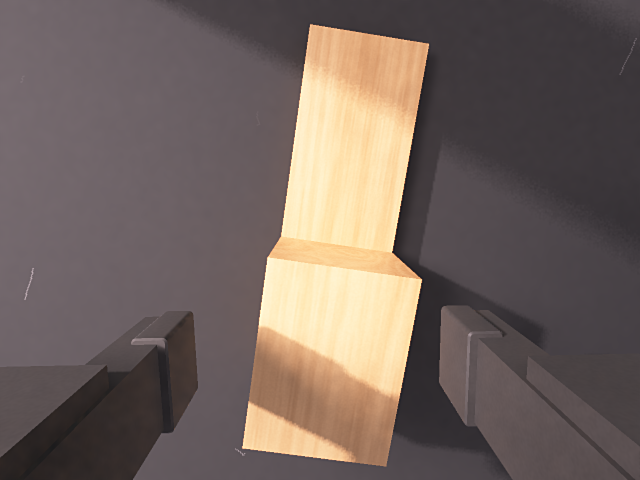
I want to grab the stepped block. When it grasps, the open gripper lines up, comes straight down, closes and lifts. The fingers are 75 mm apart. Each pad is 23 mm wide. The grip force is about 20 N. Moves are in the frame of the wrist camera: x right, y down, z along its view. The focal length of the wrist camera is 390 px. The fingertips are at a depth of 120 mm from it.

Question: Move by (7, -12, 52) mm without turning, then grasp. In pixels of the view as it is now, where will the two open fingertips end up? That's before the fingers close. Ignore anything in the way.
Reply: (249, 290) and (419, 287)

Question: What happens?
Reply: It's held firmly, and lifts cleanly.

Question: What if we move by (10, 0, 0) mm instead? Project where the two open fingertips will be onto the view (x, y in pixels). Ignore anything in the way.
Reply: (227, 350) and (470, 345)

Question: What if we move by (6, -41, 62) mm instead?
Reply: (250, 225) and (411, 222)

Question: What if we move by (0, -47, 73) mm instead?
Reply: (243, 213) and (394, 211)

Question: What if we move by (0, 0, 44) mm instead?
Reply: (229, 321) and (407, 317)

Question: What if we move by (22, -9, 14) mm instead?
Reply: (273, 312) and (491, 308)

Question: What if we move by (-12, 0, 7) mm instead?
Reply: (167, 343) and (397, 338)

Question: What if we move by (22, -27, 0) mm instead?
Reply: (266, 264) and (509, 259)

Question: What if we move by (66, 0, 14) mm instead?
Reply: (400, 339) and (618, 334)
